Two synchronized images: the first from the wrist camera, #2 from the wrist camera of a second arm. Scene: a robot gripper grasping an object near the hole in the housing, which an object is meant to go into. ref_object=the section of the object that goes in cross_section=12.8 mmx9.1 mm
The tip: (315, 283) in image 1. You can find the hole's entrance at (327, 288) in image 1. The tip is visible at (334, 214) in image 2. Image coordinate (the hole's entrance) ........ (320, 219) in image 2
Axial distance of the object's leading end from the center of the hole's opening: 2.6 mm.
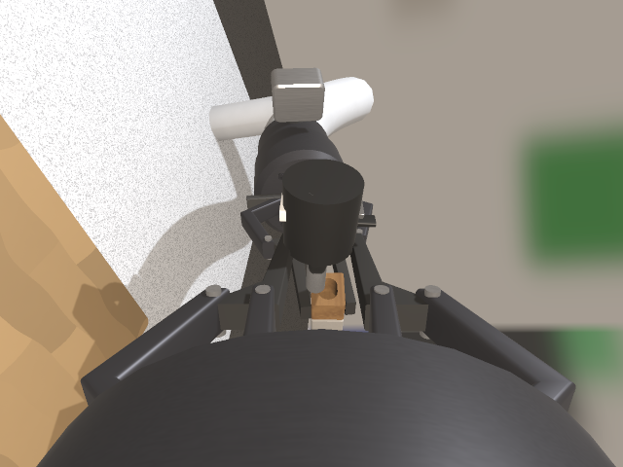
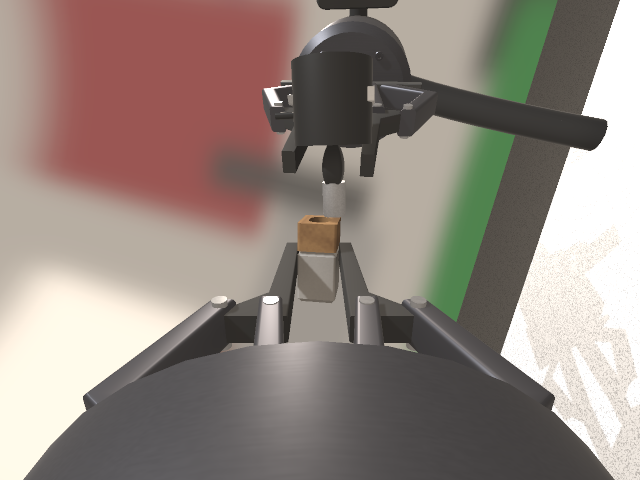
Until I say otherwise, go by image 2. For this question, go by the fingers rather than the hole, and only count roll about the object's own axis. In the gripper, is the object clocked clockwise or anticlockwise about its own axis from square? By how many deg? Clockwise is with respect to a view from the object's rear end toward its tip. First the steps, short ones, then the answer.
Across its tip, its midline runs from (324, 214) to (344, 214)
Square in the fingers, that would run from (324, 214) to (344, 214)
So it's rolled about 0°
Answer: 0°
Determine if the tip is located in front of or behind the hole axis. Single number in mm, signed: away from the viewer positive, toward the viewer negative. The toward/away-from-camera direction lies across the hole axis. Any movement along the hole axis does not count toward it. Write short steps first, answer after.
Image 2: tip at (334, 214), hole at (320, 219)
Image 1: tip at (315, 283), hole at (327, 288)
Let g be the gap along the axis, d the offset away from image 2's camera, and s the offset to the right in image 2
s ≈ 6.0 mm
In image 2 it looks 2.2 mm out along the axis: 0.98 g + 0.18 d = 2.2
In image 1 it looks 2.0 mm out along the axis: 0.61 g - 0.78 d - 0.14 s = 2.0
Solving: g = 2.5 mm, d = -1.6 mm
Answer: -1.6
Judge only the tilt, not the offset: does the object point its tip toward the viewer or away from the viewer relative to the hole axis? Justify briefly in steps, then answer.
If it were straight, the object would be seen about 80° from end-on
It's seen about 78° from end-on
Its rear end leans 80 - 78 = 2° toward the viewer, so its tip points away from the viewer
Answer: Away
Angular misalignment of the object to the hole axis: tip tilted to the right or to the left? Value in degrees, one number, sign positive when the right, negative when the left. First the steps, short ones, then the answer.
Tip at (334, 214)
50 mm back along its center line: (332, 86)
If it were straight, that would be at (338, 87)
The difference has a component of 6.0 px to the left
At about 2.59 px/mm, that's 6.0 / 2.59 = 2.3 mm
Its rear end leans asin(2.3 / 50) = 3° that way, so its tip points to the right
Answer: 3
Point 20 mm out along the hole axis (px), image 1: (329, 260)
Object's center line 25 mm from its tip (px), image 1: (318, 245)
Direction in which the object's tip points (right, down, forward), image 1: [-0.04, 0.76, 0.65]
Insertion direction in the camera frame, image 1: [0.00, 0.73, 0.68]
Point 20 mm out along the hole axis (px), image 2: (321, 172)
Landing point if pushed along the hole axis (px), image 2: (334, 220)
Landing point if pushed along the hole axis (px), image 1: (315, 286)
